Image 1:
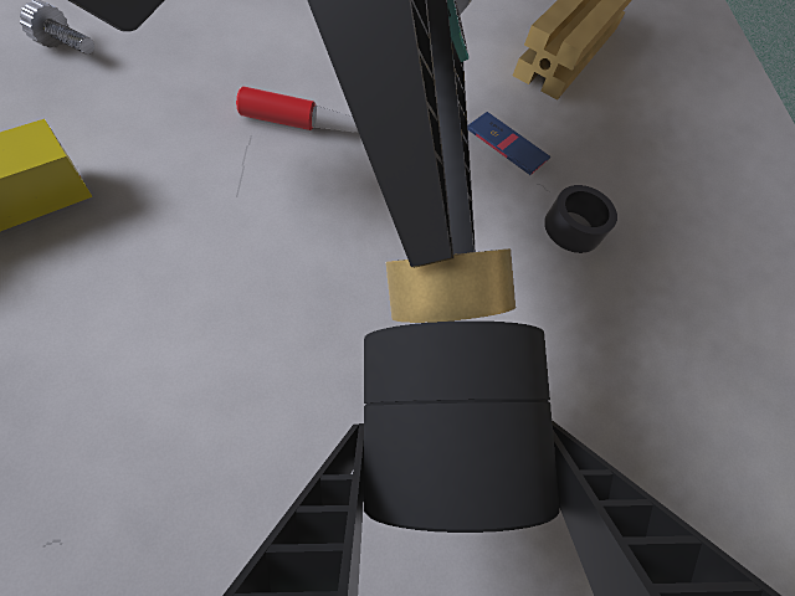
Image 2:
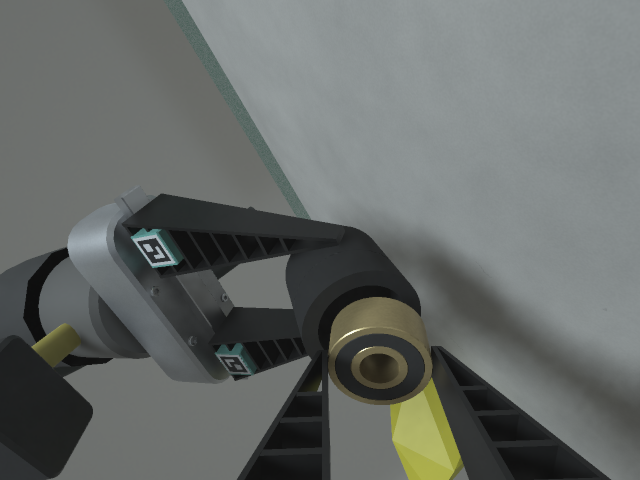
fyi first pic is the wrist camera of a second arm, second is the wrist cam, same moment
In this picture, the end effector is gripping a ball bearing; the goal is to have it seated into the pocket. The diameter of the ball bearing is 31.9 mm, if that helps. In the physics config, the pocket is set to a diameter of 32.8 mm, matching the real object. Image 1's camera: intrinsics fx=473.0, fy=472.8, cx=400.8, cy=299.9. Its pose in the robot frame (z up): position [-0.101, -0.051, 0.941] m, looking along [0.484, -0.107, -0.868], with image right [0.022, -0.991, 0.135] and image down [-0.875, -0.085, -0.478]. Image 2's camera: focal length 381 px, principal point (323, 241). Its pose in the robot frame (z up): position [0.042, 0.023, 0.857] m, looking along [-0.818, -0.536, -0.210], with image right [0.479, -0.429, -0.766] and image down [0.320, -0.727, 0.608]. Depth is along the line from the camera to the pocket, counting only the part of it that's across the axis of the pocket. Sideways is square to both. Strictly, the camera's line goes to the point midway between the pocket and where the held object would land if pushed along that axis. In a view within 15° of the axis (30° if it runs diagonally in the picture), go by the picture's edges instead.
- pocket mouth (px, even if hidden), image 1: (452, 337)
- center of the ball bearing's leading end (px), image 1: (452, 312)
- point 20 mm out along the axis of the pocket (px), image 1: (449, 261)
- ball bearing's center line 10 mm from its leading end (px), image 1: (449, 273)
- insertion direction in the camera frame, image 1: [0.02, 0.97, -0.23]
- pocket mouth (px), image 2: (363, 325)
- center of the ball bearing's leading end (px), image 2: (377, 336)
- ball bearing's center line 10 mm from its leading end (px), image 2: (378, 357)
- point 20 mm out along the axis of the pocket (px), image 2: (384, 365)
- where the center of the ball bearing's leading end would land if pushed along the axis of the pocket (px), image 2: (370, 323)
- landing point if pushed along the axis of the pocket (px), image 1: (454, 339)

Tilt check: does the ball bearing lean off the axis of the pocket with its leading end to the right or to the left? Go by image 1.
right

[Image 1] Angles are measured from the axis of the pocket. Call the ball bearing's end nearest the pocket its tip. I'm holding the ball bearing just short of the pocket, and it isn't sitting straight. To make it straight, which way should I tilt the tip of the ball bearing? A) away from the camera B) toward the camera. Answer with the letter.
B

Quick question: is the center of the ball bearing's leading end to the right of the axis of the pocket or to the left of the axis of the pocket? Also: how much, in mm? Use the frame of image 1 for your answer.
0.4 mm right

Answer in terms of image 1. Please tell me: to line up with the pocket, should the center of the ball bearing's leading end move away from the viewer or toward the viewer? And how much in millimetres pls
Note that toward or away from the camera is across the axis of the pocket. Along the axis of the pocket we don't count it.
2.8 mm toward

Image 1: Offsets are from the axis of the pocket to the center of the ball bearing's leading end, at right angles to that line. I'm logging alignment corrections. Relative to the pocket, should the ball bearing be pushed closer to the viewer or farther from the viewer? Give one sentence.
It should be pushed closer to the viewer.

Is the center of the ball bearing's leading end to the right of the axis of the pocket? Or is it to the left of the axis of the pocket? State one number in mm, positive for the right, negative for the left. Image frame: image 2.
2.6

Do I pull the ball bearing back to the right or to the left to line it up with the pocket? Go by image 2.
left

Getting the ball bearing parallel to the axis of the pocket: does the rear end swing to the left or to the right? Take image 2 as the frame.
right

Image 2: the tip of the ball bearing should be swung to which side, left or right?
left
